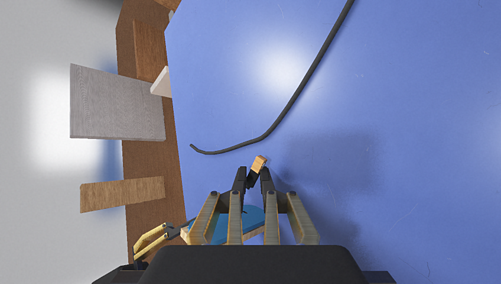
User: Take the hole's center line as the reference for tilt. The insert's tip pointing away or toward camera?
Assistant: away
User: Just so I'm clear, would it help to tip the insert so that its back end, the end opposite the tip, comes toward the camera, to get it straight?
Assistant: No
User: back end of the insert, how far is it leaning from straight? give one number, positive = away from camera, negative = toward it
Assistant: -14°
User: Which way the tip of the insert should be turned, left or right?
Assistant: It should be turned to the right.
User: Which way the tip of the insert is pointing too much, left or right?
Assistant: It points too much to the left.
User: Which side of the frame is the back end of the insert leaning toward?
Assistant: Right
